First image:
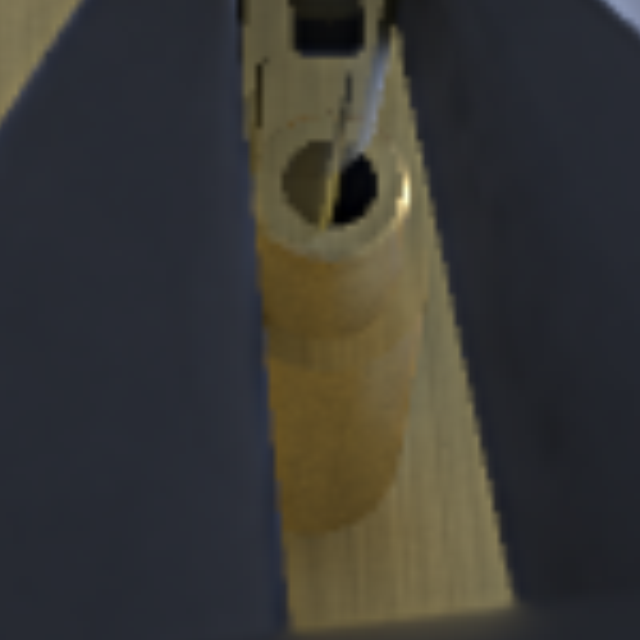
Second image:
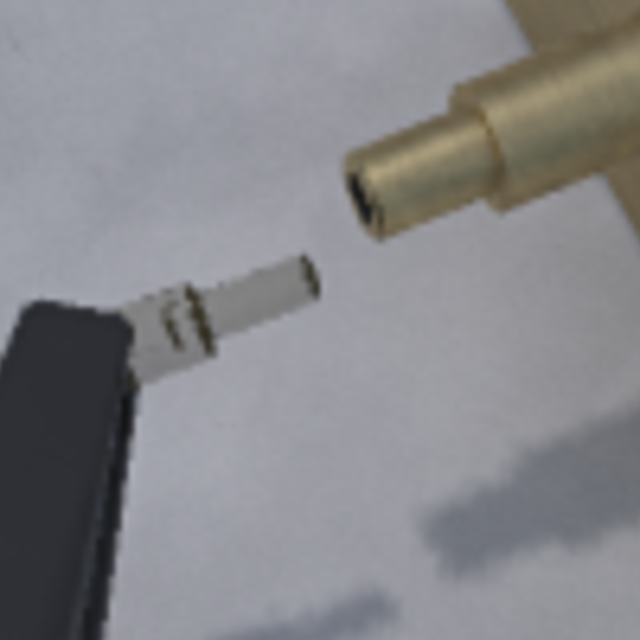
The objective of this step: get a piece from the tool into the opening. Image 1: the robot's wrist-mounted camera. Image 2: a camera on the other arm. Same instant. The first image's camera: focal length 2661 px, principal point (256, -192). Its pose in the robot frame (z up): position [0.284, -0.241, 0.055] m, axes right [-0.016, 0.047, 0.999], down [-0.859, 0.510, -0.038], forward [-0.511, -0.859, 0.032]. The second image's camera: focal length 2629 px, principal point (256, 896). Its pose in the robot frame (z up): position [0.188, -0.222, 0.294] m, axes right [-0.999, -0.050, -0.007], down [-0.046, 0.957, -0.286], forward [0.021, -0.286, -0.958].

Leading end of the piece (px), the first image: (288, 205)
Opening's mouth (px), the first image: (329, 183)
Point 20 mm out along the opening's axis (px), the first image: (341, 26)
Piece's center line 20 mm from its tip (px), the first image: (309, 38)
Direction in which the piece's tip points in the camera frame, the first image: [-0.04, 0.53, 0.84]
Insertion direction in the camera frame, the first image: [-0.01, 0.53, 0.85]
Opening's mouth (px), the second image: (360, 198)
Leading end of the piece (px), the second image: (311, 276)
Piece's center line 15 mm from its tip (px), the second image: (173, 330)
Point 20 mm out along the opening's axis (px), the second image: (176, 274)
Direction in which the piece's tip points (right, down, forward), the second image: [0.91, -0.38, 0.14]
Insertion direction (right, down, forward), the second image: [0.91, -0.40, 0.11]
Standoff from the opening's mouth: 0.73 cm
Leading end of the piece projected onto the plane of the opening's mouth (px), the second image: (378, 249)
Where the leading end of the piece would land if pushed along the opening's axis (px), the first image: (286, 256)
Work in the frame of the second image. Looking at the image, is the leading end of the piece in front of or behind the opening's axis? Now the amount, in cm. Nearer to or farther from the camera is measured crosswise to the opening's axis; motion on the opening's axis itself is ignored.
Behind, 0.04 cm
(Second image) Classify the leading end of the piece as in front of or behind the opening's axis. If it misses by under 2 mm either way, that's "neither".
neither
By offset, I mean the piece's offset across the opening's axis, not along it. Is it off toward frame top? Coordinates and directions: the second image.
No
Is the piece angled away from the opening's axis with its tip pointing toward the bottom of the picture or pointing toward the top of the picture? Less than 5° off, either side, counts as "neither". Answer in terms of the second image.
neither
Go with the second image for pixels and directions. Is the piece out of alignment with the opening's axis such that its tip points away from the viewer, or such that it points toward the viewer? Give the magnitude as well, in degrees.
Away, 1.5°
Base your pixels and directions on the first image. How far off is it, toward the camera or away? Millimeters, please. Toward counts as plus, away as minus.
+4.7 mm
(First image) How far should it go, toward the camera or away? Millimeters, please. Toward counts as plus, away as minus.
-4.7 mm
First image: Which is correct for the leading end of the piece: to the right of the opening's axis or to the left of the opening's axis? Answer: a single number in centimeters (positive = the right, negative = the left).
-0.23
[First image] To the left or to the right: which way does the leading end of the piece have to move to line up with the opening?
Right
